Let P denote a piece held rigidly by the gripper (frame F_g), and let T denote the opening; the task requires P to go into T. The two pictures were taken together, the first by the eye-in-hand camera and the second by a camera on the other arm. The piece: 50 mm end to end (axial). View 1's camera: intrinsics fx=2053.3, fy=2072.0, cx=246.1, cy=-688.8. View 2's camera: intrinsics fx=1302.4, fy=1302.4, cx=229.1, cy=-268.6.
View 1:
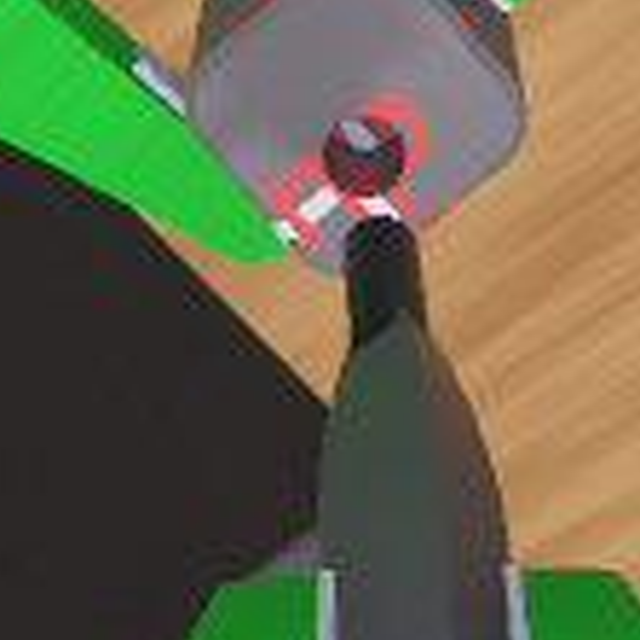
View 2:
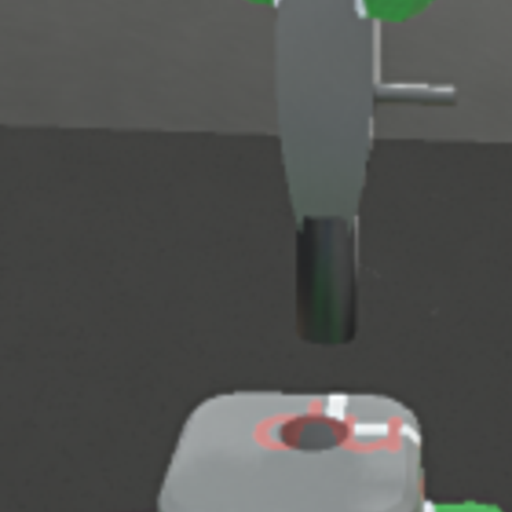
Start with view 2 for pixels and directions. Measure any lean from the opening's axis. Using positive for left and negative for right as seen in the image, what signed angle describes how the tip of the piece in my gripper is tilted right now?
4.7°
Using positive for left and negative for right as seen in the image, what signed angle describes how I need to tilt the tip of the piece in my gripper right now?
-4.7°
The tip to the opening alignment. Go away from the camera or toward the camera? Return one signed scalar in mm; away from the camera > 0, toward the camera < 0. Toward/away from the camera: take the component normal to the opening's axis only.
-3.4
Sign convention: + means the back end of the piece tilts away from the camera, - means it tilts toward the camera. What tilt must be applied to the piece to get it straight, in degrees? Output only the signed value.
-9.3
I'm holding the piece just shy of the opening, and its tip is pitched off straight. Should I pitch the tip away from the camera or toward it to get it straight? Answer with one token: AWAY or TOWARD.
AWAY
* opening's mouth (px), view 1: (364, 157)
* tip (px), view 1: (380, 247)
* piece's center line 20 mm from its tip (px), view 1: (400, 430)
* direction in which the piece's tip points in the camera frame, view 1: [-0.01, -0.23, 0.97]
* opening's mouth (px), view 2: (313, 431)
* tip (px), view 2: (325, 336)
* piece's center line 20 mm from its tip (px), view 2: (327, 140)
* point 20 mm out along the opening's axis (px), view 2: (301, 238)
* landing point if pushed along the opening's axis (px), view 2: (330, 413)
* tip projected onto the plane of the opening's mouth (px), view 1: (379, 199)
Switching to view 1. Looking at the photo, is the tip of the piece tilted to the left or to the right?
To the left.
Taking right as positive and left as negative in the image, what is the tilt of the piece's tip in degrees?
-3.5°
